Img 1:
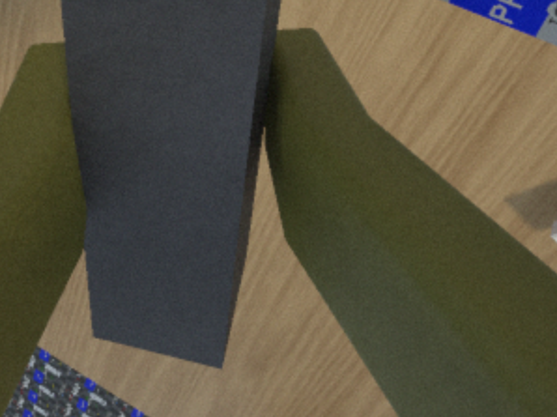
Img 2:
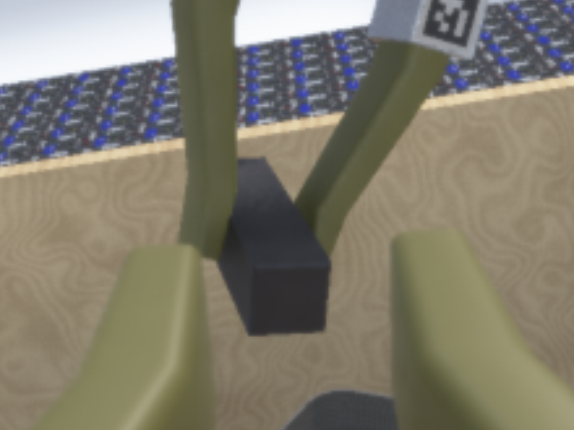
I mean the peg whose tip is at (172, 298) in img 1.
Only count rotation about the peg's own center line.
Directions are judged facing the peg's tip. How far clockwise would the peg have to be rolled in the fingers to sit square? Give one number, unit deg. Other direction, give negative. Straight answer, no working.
16.2
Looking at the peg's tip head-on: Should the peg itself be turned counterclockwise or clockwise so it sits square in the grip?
Clockwise
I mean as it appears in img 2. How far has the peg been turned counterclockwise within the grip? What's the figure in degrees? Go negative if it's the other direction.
16.2
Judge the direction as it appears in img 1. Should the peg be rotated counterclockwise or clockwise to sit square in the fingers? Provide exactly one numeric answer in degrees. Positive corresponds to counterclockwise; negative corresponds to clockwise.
16.2
